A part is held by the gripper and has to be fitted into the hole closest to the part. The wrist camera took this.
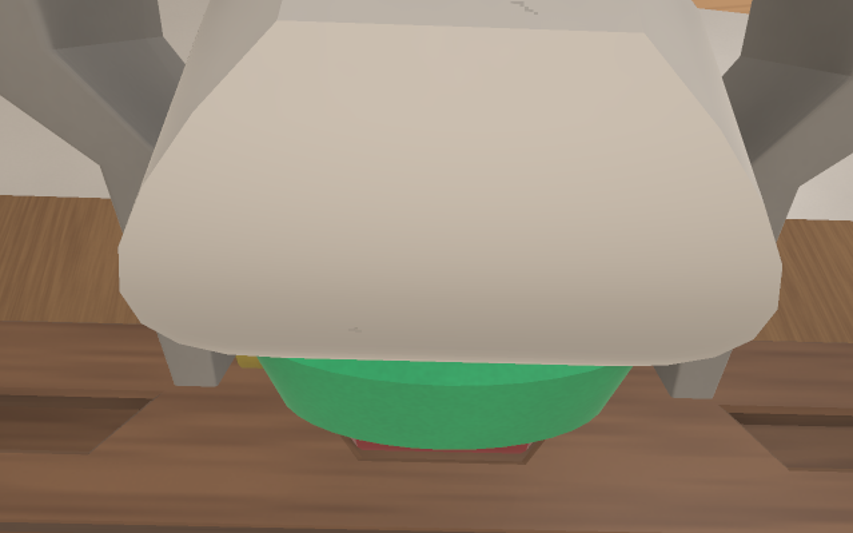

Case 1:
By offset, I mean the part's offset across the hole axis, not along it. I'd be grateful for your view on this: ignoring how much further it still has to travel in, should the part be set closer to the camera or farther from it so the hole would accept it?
farther
